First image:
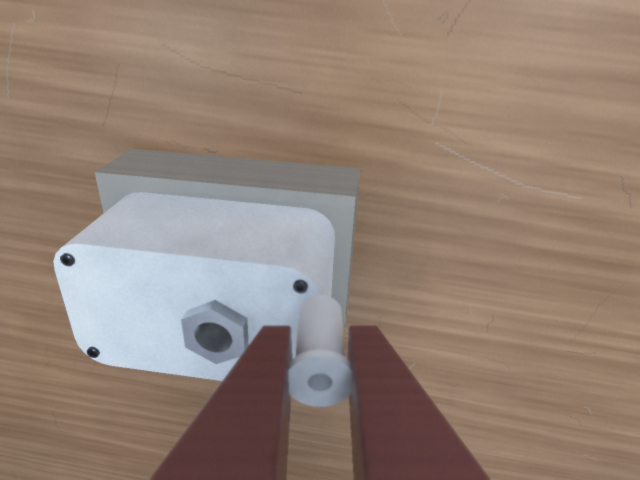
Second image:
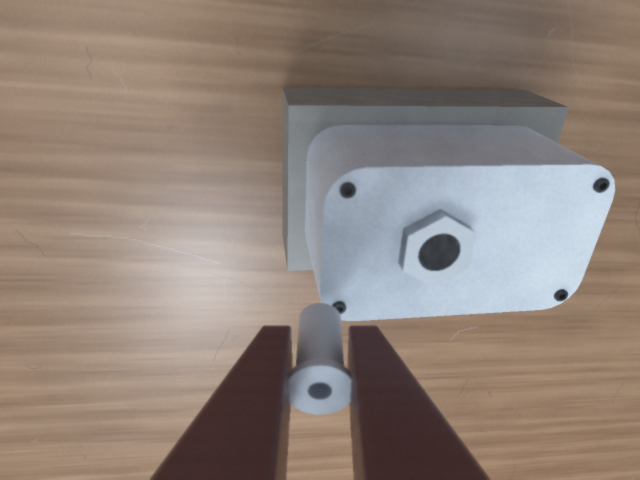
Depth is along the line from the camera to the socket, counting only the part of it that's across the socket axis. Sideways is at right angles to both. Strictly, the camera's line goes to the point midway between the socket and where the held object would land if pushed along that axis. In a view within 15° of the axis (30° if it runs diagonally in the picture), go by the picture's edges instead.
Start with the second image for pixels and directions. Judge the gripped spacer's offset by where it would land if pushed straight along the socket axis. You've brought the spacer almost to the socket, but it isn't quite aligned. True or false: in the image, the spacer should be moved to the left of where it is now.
False

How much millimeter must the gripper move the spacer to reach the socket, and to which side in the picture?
35.1 mm to the right

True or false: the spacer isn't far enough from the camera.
False

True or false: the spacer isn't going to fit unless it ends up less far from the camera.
True

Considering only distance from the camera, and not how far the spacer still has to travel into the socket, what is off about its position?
It is too far from the camera

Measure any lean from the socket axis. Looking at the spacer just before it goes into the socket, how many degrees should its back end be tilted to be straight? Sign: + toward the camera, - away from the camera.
-3°

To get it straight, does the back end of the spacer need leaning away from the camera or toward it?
Away from the camera

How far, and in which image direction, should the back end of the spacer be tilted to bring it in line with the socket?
7° to the right
